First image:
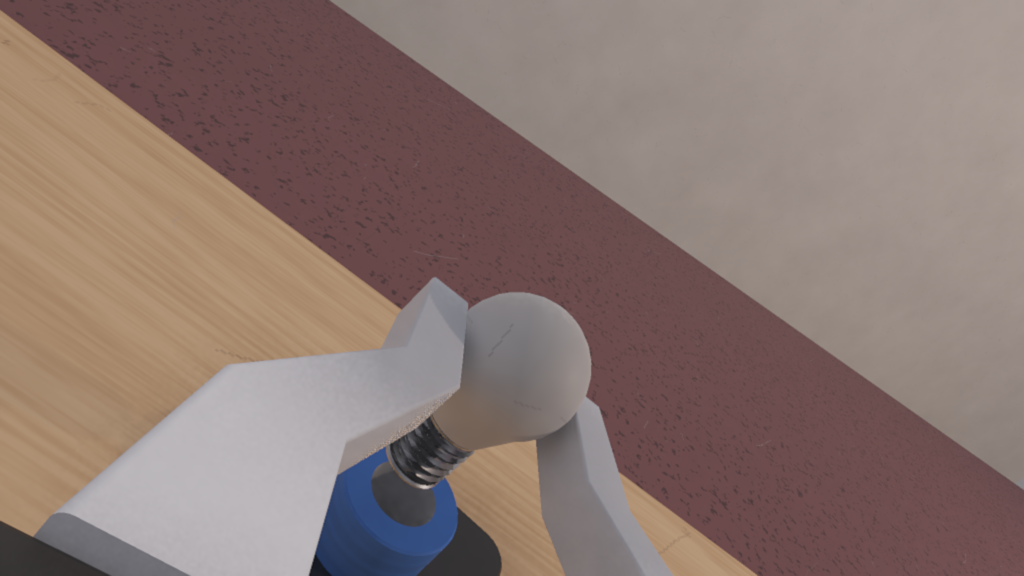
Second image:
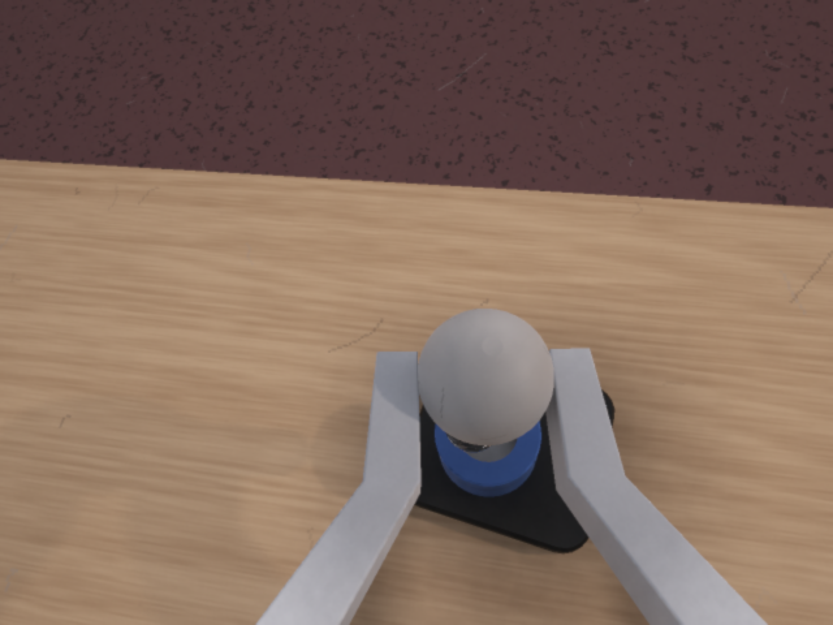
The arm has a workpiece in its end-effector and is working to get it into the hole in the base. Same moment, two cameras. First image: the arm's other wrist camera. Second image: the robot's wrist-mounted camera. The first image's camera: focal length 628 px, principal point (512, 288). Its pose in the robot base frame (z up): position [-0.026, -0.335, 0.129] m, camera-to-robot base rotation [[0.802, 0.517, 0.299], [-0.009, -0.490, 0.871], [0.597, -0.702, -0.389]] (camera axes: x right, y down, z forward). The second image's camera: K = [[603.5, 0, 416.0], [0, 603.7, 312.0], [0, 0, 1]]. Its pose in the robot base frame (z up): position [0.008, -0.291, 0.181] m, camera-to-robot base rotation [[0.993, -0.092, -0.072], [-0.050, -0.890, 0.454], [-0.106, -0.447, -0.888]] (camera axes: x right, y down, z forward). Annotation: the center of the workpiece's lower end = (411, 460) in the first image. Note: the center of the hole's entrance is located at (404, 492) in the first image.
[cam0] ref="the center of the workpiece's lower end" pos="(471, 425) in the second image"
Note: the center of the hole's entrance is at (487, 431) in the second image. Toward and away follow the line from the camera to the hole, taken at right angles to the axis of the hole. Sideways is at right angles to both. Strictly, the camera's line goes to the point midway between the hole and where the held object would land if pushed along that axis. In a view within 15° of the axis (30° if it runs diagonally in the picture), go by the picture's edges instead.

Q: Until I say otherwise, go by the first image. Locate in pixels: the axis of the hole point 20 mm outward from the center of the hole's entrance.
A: (468, 423)

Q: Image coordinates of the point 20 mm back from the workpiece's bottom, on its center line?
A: (490, 389)

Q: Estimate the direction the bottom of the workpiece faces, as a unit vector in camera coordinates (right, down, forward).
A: [-0.68, 0.66, 0.32]

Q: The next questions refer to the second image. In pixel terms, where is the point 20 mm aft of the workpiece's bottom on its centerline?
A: (481, 389)

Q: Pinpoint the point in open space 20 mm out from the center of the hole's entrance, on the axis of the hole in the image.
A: (487, 403)

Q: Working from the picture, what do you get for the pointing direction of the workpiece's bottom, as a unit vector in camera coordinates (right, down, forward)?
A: [-0.01, 0.49, 0.87]

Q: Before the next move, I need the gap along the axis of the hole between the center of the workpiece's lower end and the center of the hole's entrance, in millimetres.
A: 8

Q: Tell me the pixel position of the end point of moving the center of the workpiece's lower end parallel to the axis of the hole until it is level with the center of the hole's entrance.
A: (472, 436)

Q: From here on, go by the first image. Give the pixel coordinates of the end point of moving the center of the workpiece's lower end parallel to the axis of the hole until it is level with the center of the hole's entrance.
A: (387, 487)

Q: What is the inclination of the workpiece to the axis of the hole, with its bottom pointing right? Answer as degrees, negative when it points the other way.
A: -5

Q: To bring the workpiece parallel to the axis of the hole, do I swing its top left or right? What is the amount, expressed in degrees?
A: 5° left

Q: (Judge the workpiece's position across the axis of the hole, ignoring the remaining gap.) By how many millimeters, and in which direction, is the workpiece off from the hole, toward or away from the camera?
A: 2 mm toward the camera

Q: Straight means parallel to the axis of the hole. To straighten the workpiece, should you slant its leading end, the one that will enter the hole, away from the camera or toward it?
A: away

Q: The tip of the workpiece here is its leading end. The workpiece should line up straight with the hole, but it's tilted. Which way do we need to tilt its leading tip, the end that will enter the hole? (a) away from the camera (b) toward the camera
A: a
